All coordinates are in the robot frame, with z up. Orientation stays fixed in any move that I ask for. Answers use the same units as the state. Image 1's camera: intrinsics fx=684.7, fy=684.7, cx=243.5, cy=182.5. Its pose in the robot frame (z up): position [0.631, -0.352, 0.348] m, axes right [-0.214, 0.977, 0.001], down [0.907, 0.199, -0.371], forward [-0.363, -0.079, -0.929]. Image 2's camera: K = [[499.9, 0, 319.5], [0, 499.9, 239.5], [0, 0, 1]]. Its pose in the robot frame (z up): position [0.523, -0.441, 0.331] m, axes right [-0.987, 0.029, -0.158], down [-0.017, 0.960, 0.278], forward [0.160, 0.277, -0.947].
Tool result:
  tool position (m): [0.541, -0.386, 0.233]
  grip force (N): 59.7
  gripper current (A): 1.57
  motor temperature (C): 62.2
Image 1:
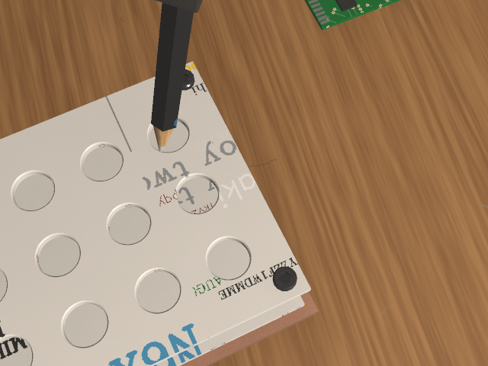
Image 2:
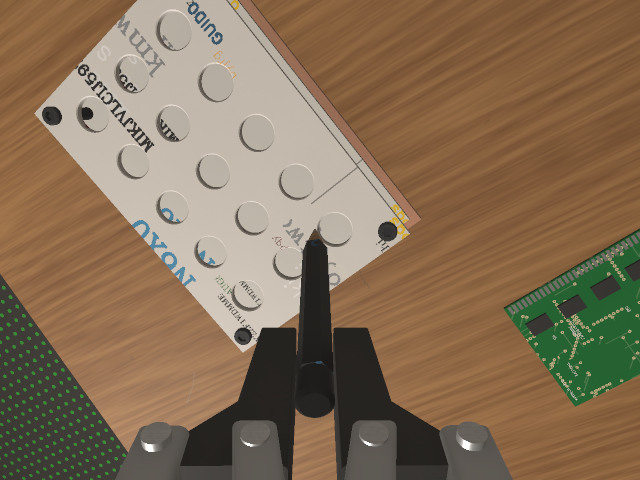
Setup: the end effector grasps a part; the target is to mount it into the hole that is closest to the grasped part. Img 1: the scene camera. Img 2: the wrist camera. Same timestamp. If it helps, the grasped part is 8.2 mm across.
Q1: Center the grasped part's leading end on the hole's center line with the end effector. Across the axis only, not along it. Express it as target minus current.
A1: [-0.007, 0.000, 0.000]

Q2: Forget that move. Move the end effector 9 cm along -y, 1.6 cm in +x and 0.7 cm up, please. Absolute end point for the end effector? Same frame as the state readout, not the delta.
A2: [0.557, -0.476, 0.240]

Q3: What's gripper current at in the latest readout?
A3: 1.57 A
